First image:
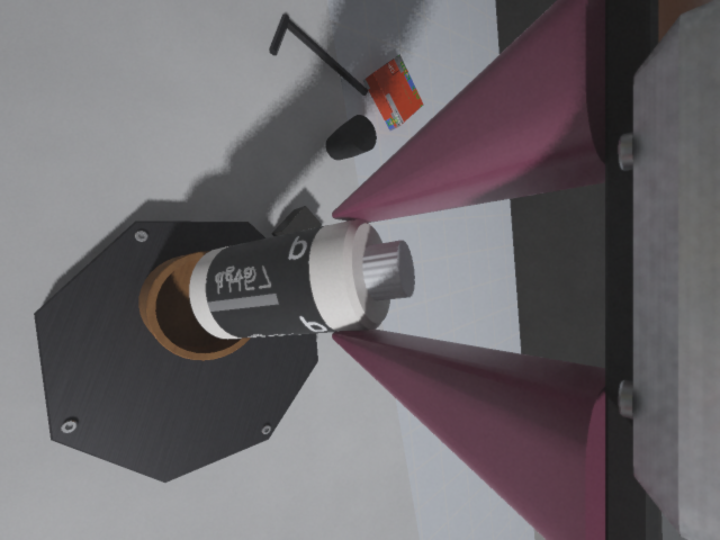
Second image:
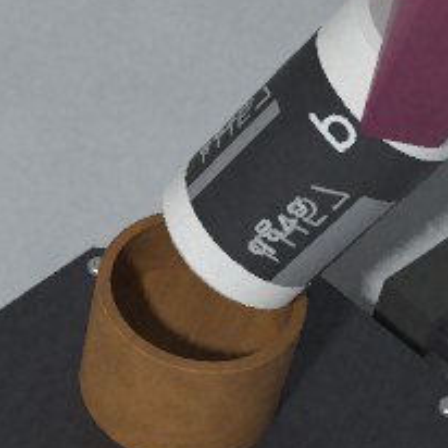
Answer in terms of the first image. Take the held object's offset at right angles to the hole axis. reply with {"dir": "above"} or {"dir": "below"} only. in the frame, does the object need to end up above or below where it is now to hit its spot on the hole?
{"dir": "below"}
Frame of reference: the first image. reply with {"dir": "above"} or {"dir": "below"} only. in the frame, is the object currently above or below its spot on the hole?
{"dir": "above"}
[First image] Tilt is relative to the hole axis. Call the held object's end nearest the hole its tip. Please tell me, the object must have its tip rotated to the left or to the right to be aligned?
To the right.
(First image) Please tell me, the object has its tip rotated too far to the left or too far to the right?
Too far to the left.
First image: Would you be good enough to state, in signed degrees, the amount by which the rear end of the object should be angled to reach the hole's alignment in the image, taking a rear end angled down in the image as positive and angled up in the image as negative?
+7°
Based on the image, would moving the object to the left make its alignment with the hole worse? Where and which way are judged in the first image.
No
